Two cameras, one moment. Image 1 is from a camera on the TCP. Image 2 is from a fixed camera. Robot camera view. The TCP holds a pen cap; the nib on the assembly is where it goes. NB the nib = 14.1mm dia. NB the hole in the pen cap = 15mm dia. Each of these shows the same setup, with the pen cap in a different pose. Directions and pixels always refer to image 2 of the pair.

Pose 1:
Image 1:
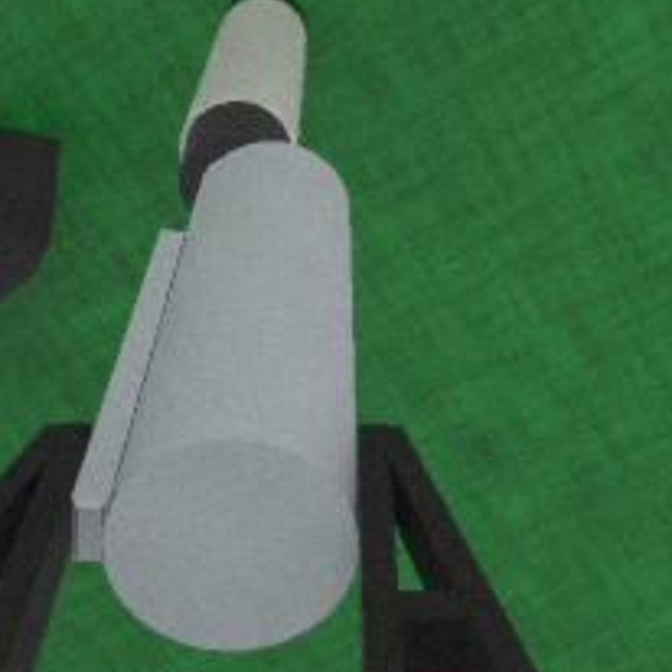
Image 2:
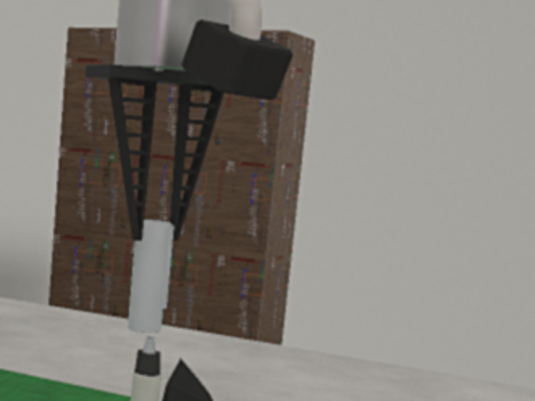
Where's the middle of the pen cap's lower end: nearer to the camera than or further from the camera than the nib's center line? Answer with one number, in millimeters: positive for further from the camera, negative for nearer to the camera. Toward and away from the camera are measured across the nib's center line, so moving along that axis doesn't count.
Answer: -4.9

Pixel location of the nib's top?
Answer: (150, 337)

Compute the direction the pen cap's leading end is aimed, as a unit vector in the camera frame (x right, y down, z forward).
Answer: [-0.06, 0.98, 0.17]

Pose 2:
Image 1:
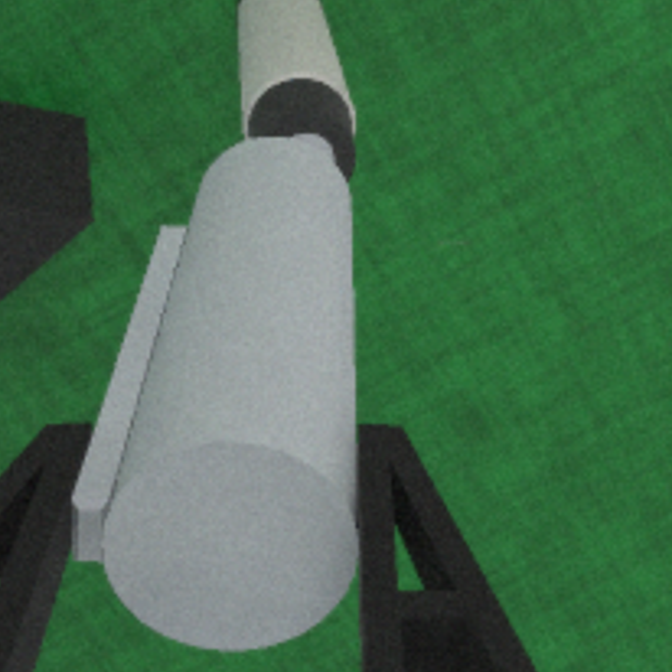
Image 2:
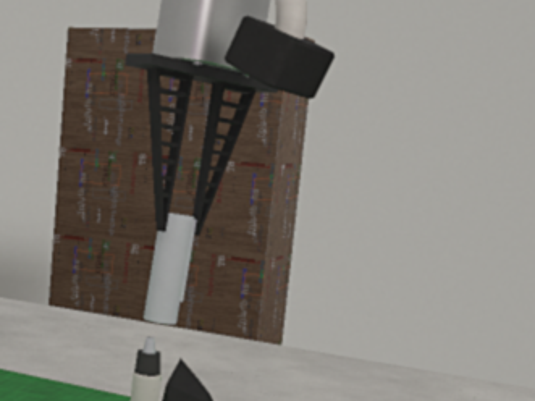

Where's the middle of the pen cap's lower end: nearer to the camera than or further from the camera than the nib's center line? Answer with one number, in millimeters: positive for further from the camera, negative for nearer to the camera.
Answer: 2.2

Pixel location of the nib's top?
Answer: (150, 337)

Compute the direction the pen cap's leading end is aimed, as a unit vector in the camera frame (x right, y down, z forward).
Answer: [-0.14, 0.98, 0.12]

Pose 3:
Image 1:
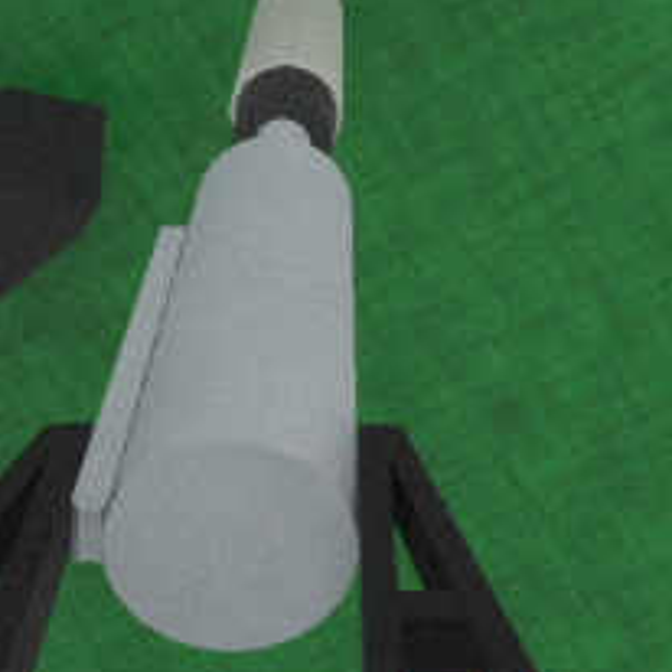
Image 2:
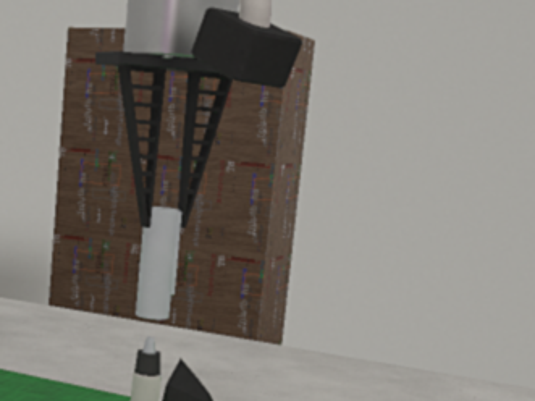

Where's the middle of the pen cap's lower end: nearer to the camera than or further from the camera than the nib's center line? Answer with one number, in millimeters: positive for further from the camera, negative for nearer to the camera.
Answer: 0.0

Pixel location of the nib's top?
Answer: (150, 337)

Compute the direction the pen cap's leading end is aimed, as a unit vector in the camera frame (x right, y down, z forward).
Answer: [-0.06, 0.98, 0.17]

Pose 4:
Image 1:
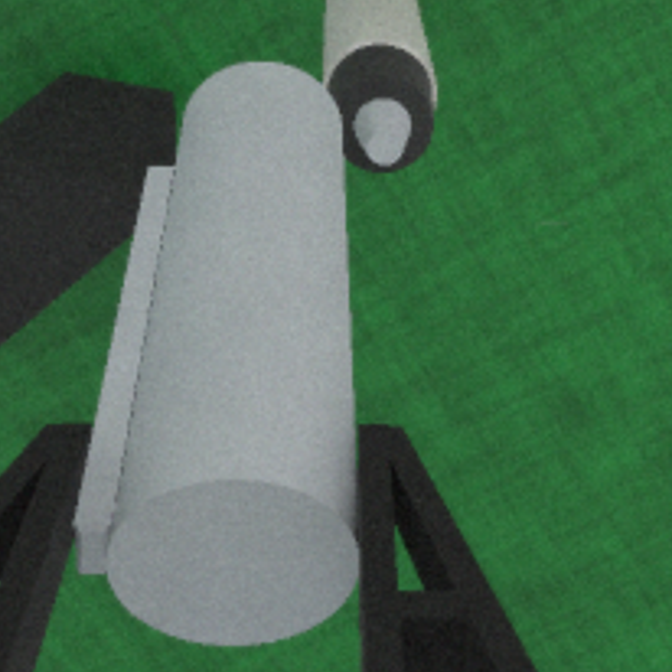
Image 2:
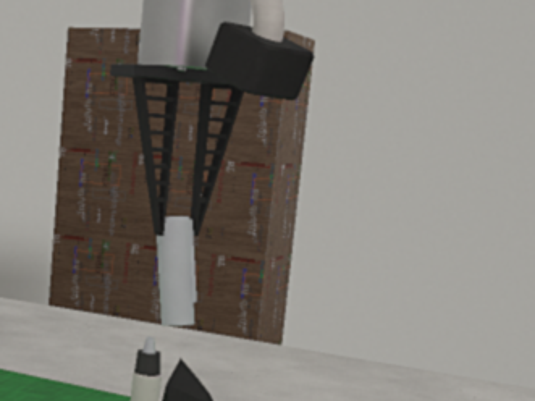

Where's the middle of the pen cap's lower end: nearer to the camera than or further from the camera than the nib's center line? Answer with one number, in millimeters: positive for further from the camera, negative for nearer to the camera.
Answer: 4.5

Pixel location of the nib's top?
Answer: (150, 337)

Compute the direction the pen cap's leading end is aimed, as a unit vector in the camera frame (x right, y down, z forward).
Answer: [0.05, 1.00, 0.00]
